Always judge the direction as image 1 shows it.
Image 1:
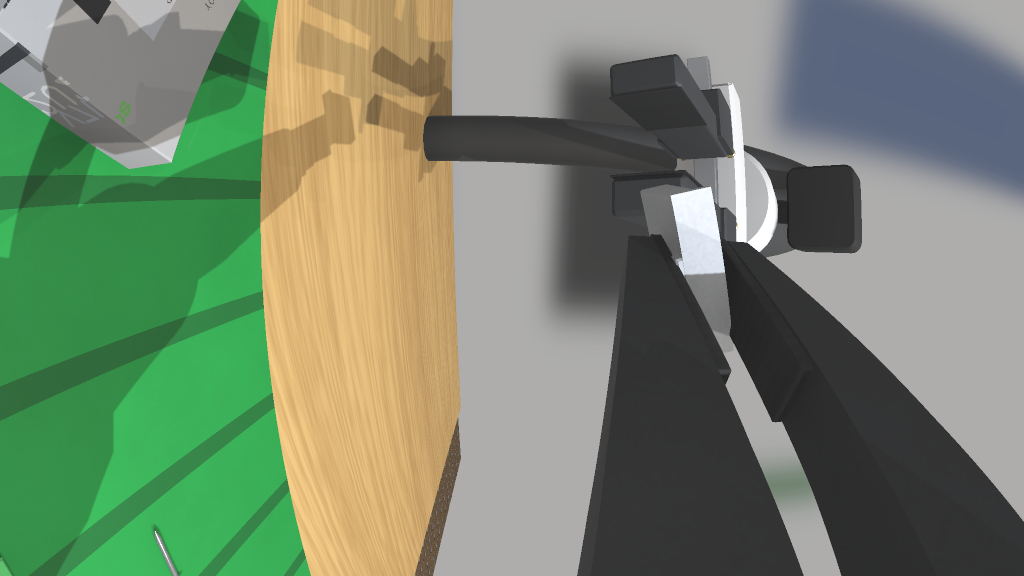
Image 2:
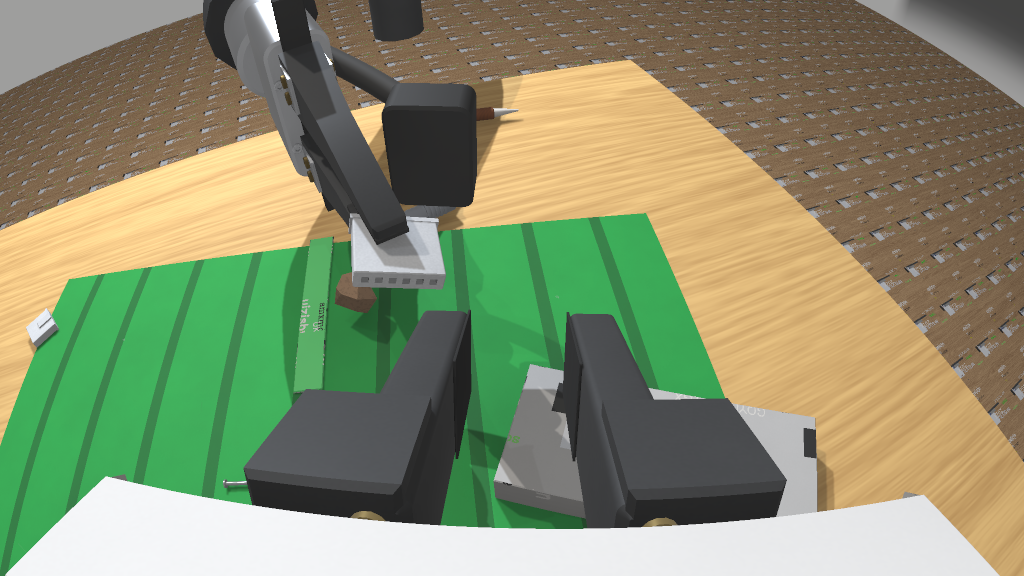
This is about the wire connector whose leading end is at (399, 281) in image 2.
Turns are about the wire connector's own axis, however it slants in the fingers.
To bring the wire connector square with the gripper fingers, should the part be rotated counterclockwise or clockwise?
Clockwise
